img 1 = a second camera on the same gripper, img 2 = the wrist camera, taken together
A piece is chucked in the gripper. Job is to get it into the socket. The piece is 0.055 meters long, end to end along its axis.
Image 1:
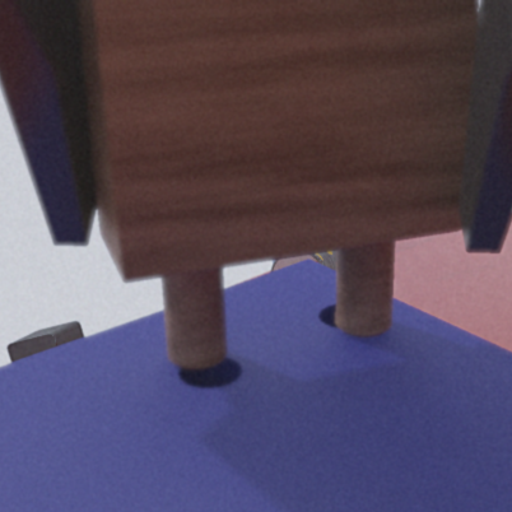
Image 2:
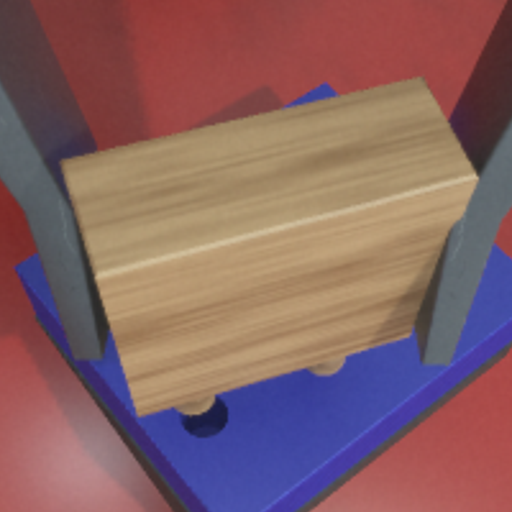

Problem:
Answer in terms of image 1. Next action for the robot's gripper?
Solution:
Twist the piece 20° counterclockwise, as seen from its tail end. Then guide it straight in.

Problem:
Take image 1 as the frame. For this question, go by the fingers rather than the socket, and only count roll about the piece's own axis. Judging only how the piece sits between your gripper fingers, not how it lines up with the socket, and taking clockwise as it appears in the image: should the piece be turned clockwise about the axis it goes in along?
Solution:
Yes

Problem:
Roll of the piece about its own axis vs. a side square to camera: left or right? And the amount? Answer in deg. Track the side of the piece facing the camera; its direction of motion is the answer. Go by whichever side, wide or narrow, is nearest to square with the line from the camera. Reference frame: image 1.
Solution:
right, 19°
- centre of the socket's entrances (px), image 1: (282, 342)
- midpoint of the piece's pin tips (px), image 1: (283, 341)
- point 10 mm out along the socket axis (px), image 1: (281, 276)
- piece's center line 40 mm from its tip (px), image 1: (277, 45)
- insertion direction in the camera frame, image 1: [0.01, 0.90, 0.45]
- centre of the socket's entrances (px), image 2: (259, 376)
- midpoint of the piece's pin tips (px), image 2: (258, 375)
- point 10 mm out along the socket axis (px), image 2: (260, 350)
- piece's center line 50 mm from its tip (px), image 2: (270, 195)
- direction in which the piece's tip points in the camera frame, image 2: [-0.05, 0.38, 0.92]
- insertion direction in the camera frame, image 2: [-0.06, 0.38, 0.92]
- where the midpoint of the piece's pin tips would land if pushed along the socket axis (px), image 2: (258, 376)
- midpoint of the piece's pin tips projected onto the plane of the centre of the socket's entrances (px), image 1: (283, 342)

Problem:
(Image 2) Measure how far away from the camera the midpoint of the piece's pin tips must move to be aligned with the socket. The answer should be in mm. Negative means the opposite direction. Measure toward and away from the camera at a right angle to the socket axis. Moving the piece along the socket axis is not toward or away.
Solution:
0.0
